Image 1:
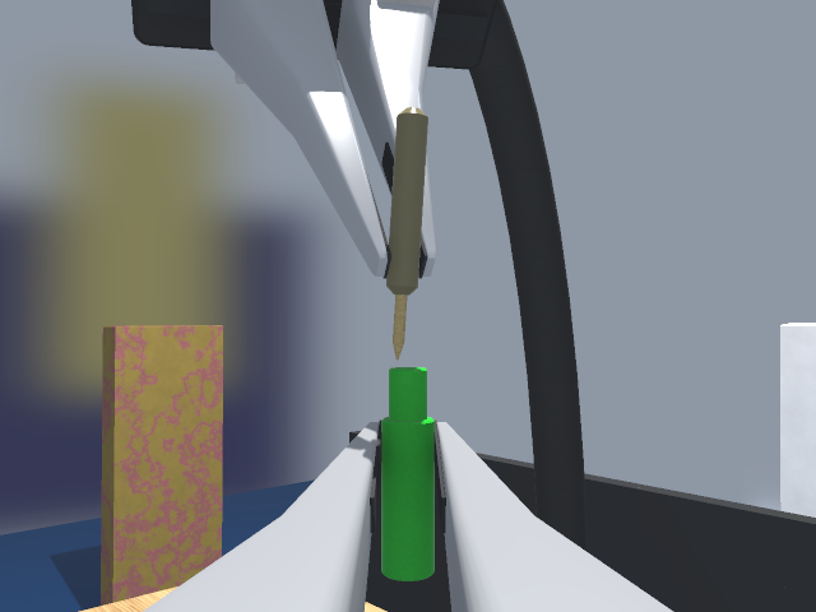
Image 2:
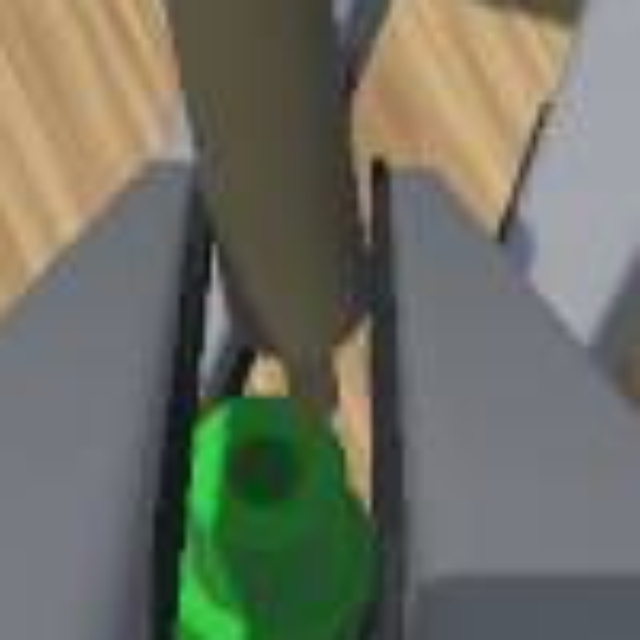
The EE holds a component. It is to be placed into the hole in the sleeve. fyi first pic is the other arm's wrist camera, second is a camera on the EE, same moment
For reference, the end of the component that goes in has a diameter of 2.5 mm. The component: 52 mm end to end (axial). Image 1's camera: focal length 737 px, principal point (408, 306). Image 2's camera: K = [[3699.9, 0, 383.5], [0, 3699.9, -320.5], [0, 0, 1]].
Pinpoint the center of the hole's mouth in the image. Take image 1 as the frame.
(407, 368)

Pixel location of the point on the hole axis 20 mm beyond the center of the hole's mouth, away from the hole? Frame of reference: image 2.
(258, 289)

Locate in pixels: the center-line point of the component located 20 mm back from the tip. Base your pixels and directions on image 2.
(289, 245)

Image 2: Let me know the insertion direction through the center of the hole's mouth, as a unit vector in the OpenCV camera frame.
[-0.01, 0.56, 0.83]

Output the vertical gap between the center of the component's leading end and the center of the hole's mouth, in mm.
1.8 mm

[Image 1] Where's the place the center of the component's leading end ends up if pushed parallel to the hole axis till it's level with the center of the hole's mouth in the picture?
(397, 368)

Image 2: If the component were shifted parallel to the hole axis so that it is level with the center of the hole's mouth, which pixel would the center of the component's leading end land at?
(320, 443)

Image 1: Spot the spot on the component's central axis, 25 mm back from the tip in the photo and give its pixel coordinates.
(404, 239)

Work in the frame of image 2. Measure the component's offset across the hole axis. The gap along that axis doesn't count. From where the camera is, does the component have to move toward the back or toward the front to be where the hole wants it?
front

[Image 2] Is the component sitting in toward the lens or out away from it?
out

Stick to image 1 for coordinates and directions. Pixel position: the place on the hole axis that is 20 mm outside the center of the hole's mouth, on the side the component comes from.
(407, 272)

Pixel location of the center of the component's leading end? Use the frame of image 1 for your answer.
(397, 360)

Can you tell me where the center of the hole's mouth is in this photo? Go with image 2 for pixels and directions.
(264, 466)

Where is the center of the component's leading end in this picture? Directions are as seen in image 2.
(320, 429)

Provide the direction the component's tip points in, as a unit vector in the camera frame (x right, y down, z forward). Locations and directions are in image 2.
[0.05, 0.57, 0.82]

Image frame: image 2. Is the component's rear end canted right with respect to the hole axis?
No

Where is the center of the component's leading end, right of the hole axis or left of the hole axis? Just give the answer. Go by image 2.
Right

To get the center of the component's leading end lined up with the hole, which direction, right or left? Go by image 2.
Left

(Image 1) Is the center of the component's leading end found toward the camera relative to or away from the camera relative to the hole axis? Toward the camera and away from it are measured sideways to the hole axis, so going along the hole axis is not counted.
Toward
